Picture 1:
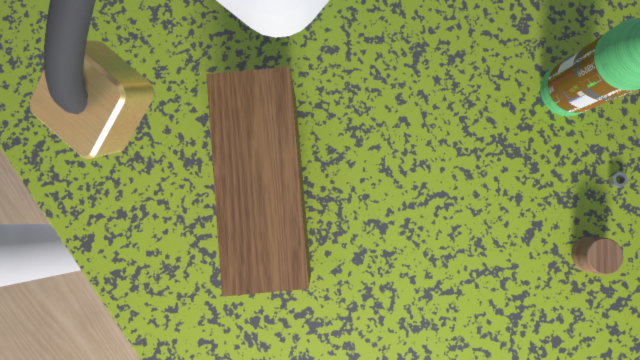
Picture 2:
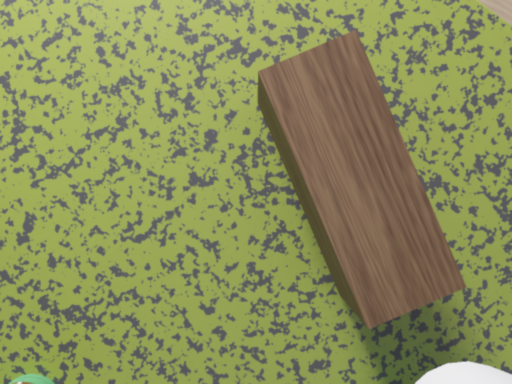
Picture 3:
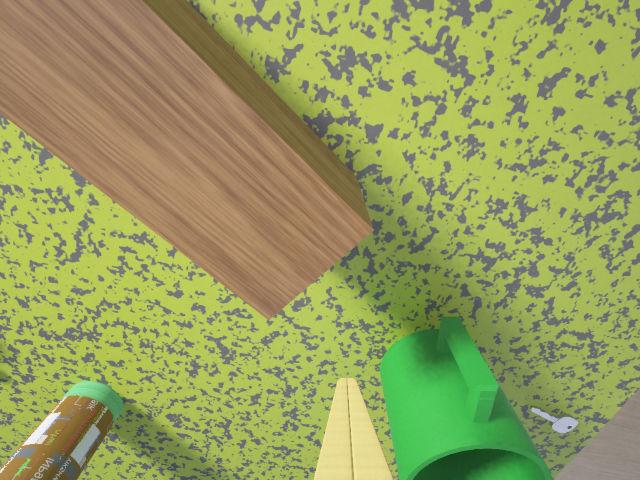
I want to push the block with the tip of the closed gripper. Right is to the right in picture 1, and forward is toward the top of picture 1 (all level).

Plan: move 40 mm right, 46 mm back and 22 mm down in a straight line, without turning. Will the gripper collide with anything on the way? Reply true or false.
false
